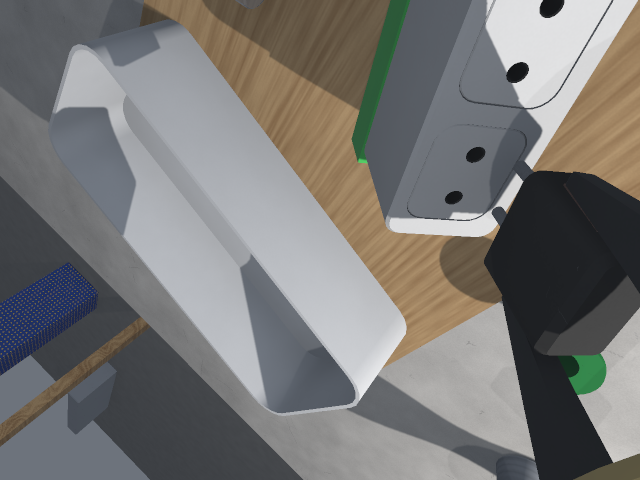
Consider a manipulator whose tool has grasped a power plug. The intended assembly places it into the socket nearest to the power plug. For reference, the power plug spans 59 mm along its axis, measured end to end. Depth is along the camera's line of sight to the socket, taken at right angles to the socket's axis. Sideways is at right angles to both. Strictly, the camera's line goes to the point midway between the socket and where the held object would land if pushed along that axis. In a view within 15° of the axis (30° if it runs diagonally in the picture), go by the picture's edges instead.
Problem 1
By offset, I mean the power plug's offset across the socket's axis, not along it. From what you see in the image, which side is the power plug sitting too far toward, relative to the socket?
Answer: The right
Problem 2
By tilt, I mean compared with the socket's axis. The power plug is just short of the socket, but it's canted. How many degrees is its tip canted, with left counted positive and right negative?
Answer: +4.7°
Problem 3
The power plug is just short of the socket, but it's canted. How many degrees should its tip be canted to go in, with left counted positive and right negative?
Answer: -4.7°
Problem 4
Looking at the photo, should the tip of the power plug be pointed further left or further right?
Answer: It should be pointed further right.
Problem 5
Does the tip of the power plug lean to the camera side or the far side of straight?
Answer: It leans to the far side, by 4.8°.
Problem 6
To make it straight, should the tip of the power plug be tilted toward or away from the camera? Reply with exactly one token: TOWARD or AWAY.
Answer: TOWARD
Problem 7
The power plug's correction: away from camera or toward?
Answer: Toward the camera.
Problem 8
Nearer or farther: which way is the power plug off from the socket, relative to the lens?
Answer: Farther
